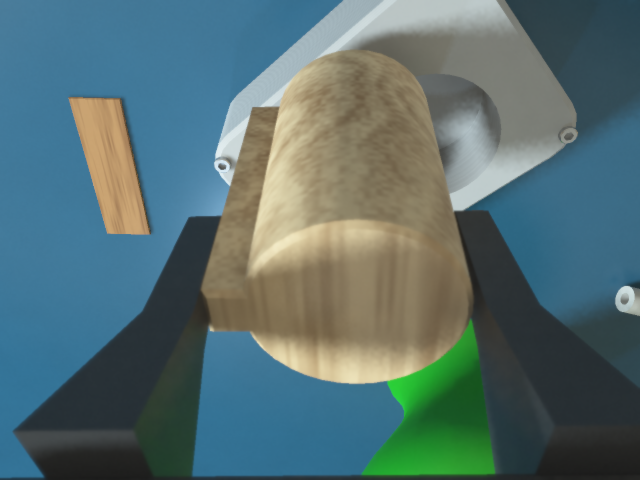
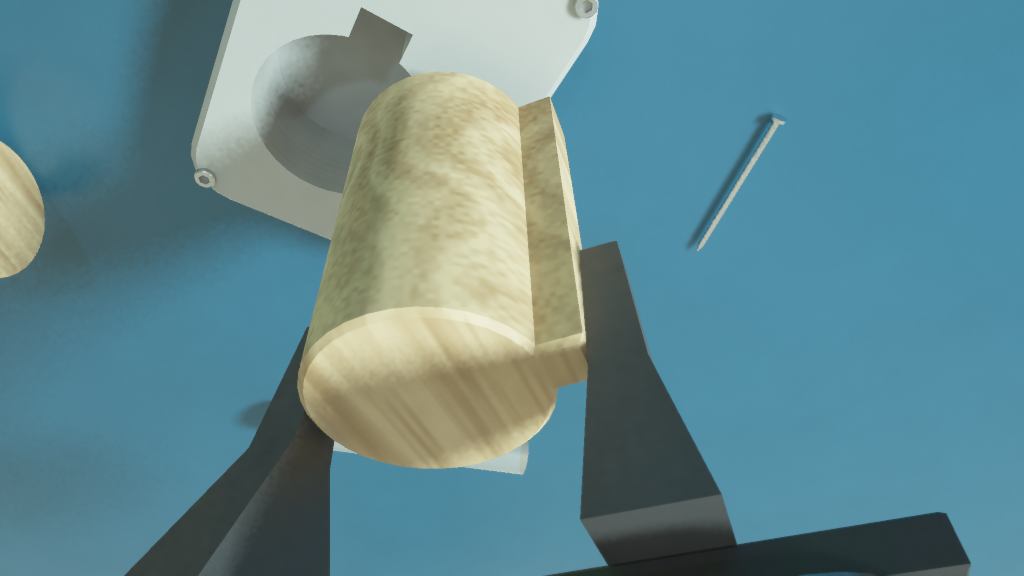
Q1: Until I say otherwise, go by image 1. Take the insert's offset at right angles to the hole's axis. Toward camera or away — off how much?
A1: 15.6 mm toward the camera.

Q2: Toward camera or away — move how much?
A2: 15.6 mm away from the camera.

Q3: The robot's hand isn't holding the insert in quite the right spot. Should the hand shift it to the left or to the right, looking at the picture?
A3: It should shift it to the right.

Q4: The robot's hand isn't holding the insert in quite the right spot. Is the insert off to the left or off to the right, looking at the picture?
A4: It's off to the left.

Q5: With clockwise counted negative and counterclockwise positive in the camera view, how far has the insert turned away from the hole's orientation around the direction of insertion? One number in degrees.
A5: -40°

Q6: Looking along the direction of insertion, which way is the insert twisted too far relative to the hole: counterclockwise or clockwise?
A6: clockwise
